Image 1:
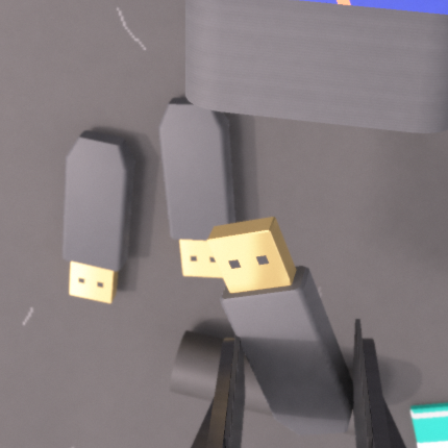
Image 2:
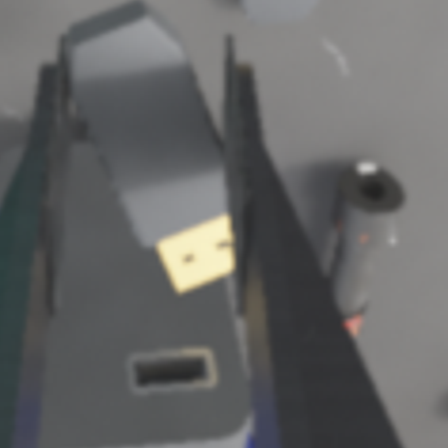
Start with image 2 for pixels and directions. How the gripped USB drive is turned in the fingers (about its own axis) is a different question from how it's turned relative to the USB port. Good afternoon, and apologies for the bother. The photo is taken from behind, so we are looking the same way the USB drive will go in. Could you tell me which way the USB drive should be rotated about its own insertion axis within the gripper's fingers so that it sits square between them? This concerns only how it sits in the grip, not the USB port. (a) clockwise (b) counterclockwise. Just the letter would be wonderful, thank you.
a
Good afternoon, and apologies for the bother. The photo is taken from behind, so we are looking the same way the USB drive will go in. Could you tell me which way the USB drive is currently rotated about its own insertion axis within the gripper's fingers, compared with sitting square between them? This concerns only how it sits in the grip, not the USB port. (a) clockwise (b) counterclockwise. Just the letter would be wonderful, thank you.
b
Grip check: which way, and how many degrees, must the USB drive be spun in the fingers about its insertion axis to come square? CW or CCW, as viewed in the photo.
CW 12°
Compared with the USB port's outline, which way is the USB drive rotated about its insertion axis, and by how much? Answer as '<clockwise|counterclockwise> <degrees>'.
counterclockwise 5
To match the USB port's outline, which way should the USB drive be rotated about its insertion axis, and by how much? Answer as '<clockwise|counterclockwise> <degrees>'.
clockwise 5
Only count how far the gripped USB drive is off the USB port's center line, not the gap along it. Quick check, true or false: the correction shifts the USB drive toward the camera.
True
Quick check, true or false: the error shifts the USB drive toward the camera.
False
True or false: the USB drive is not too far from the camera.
False
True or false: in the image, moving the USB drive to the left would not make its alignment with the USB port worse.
True
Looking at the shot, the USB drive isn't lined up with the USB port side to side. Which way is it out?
Right
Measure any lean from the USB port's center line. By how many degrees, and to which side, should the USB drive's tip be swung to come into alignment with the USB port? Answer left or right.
22 degrees, left
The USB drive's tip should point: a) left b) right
a
